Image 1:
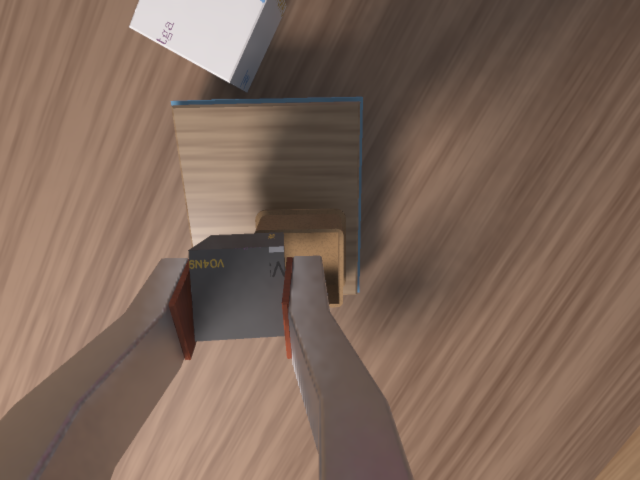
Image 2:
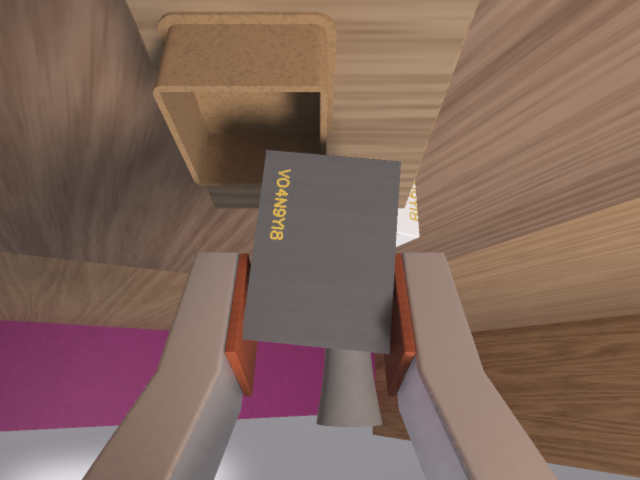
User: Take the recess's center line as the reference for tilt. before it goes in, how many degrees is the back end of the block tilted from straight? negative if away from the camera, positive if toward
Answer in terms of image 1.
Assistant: +15°
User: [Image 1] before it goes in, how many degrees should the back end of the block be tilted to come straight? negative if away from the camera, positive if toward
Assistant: -15°
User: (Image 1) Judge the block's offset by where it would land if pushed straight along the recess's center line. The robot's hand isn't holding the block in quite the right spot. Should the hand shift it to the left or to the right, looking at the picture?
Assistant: It should shift it to the right.
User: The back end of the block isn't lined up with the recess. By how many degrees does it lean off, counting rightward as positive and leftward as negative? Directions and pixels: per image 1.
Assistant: +2°
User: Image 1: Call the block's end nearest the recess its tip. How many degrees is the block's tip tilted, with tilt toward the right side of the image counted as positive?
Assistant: -2°
